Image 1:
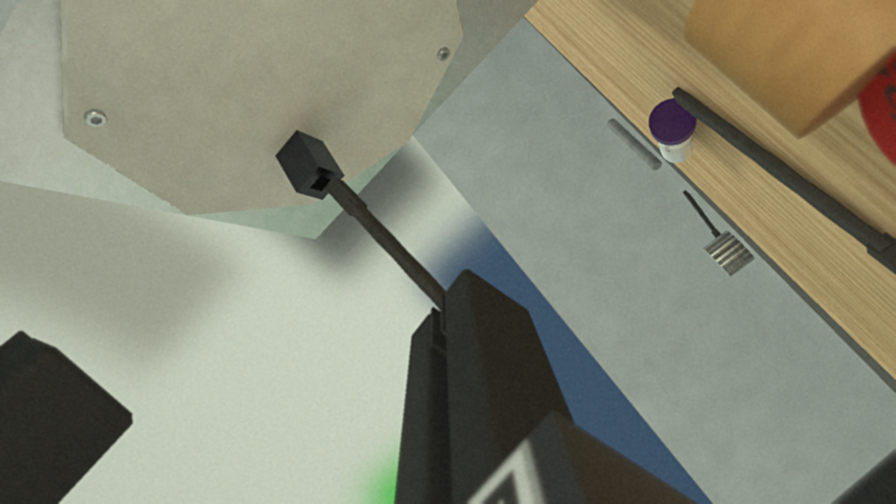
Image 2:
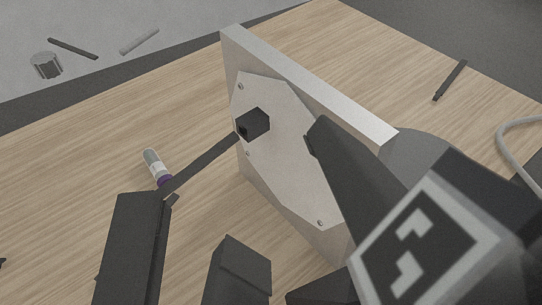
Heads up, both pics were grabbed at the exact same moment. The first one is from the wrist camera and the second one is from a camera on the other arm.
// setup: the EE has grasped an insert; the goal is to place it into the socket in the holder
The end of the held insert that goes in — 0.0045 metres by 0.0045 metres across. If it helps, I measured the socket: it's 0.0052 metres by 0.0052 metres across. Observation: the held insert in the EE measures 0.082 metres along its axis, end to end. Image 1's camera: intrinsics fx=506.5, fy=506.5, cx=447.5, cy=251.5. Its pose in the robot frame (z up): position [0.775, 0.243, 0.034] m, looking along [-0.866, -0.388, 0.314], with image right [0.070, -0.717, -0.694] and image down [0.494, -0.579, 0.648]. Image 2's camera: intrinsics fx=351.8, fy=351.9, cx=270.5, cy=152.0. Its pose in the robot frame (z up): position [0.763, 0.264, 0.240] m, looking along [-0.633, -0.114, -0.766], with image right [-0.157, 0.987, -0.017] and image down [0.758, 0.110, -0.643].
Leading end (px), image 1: (334,184)
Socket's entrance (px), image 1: (320,183)
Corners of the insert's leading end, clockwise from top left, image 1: (332,176), (343,180), (335,192), (324,188)
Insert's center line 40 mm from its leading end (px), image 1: (414,270)
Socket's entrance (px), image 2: (241,131)
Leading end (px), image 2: (236,135)
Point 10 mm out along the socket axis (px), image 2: (227,139)
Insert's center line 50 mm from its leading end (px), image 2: (164,190)
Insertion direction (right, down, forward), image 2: [0.77, -0.50, 0.40]
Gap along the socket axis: 2.5 mm
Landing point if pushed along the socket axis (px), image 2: (240,133)
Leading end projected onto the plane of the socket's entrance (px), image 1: (330,178)
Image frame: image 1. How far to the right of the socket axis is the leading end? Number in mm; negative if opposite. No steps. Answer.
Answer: 3.2
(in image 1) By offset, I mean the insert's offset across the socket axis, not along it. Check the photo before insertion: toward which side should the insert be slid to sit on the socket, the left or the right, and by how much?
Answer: The left, 3.2 mm
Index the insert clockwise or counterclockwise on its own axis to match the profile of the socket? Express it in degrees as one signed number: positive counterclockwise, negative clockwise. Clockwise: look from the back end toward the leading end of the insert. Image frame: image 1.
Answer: 0.0
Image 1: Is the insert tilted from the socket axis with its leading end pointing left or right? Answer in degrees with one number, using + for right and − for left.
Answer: -8.8
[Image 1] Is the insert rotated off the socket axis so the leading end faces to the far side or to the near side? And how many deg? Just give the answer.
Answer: Far side, 5.2 degrees
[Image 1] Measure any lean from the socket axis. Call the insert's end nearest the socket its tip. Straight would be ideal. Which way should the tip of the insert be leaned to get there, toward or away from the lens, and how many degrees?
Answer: Toward the lens, 5.2°
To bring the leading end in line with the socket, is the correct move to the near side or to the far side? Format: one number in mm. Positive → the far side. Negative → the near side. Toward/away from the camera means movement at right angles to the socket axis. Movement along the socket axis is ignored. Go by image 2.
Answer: -3.2
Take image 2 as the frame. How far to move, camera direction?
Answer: 3.2 mm toward the camera.
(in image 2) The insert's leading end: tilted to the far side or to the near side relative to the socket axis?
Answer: Near side
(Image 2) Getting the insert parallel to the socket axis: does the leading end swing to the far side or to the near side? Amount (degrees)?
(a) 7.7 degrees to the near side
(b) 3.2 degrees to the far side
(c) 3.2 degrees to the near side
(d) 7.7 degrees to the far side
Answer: d
